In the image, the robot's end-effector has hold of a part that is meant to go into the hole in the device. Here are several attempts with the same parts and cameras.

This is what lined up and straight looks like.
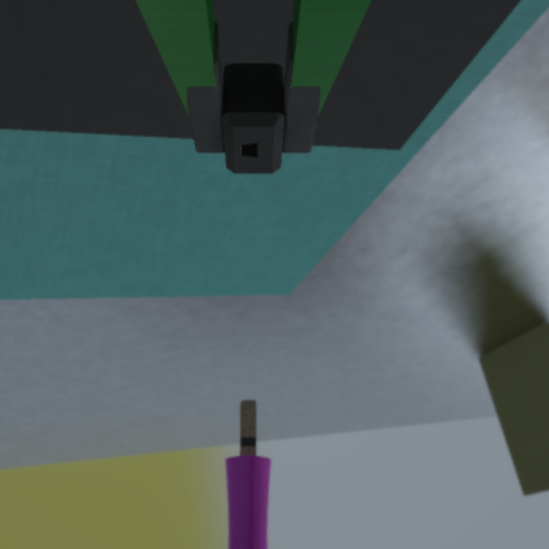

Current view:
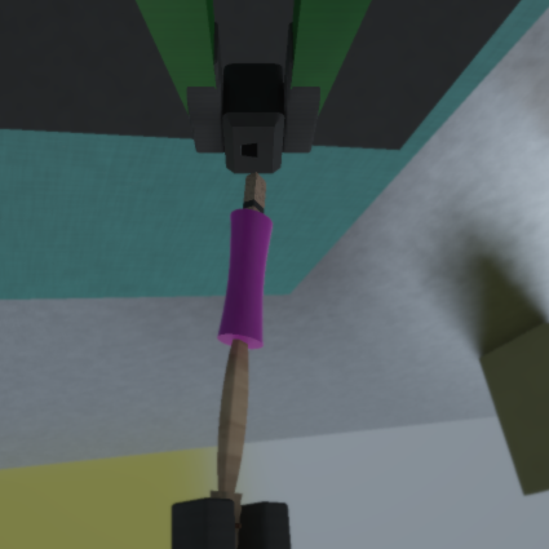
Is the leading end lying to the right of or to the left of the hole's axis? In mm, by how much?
2 mm right
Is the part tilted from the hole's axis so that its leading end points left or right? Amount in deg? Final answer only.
5° right
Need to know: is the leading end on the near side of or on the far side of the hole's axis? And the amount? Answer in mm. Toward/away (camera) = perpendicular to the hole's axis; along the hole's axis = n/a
0 mm
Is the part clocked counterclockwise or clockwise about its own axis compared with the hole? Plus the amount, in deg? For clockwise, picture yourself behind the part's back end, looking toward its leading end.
26° counterclockwise
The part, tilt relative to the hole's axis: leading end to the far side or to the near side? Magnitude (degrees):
3° to the near side
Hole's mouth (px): [249, 150]
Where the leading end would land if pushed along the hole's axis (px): [255, 150]
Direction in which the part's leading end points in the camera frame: [0.08, -0.92, 0.37]

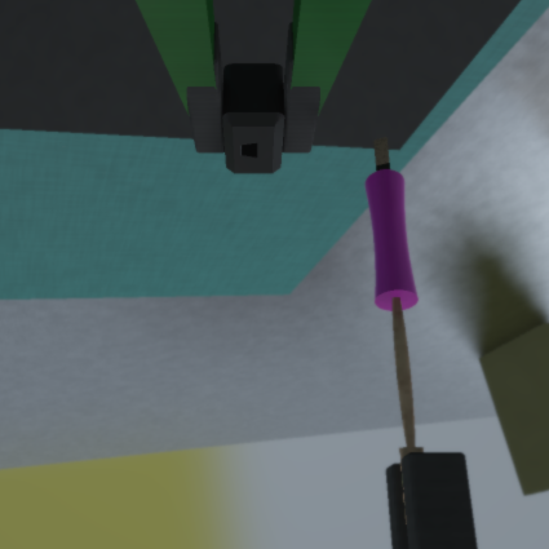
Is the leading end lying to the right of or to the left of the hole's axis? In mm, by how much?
31 mm right
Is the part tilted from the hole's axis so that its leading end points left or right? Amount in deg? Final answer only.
0°
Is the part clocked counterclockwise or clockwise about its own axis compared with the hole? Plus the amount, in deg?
13° counterclockwise
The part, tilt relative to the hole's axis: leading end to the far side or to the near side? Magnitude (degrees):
0°
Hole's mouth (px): [249, 150]
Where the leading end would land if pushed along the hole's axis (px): [380, 142]
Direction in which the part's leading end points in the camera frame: [0.00, -0.90, 0.43]

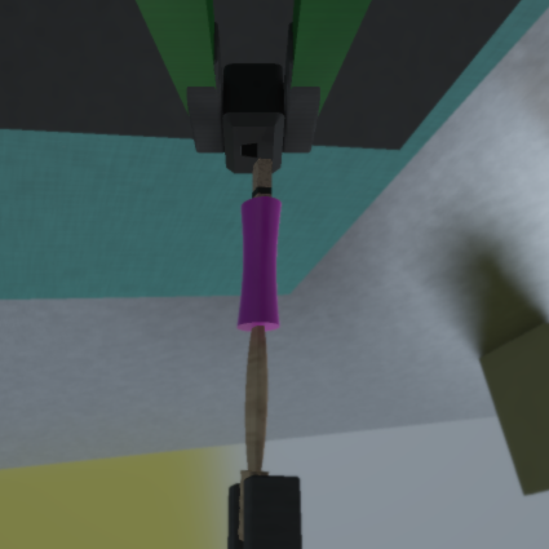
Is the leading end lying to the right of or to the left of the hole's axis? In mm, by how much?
3 mm right
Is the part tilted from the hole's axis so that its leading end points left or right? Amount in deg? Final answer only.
2° right
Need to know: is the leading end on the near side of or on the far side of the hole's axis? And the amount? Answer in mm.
0 mm
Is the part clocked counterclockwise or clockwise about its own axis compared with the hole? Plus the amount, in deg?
20° clockwise
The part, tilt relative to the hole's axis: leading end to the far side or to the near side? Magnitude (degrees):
8° to the near side
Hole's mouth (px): [249, 150]
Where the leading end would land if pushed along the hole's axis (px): [261, 150]
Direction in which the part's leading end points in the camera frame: [0.03, -0.96, 0.29]

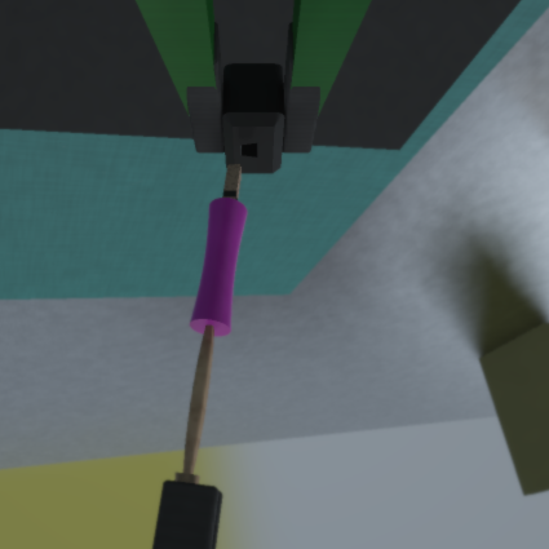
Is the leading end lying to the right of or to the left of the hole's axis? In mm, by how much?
3 mm left
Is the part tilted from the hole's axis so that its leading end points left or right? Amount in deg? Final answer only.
7° right
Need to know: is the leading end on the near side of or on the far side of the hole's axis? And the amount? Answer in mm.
1 mm to the far side
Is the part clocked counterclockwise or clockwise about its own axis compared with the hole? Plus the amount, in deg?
0°
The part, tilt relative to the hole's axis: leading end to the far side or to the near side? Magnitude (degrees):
2° to the near side
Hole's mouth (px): [249, 150]
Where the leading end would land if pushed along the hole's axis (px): [234, 152]
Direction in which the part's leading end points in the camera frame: [0.12, -0.91, 0.39]
